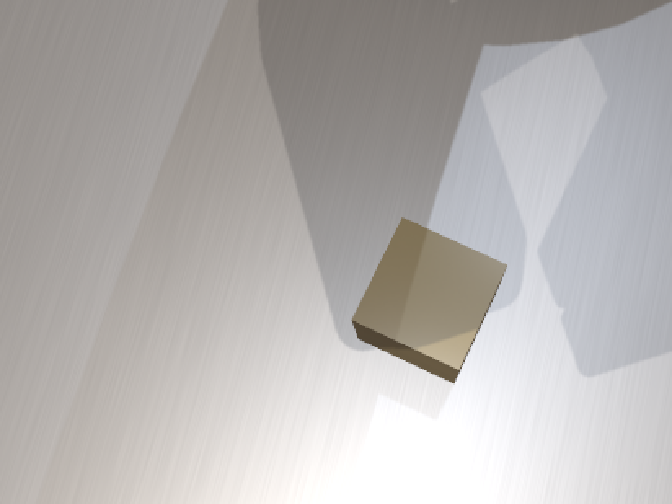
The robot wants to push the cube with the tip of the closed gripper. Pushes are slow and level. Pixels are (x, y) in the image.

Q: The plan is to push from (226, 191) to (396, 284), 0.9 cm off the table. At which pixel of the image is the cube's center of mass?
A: (429, 303)

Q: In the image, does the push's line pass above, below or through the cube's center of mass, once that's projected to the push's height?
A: Through it

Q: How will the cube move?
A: It slides along with almost no turn.
